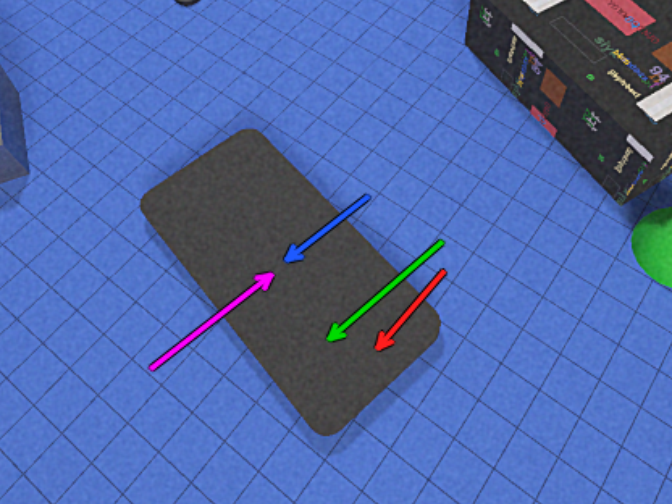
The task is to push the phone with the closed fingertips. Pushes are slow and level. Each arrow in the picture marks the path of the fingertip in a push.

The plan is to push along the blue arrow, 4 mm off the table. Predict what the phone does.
It slides along with almost no turn.
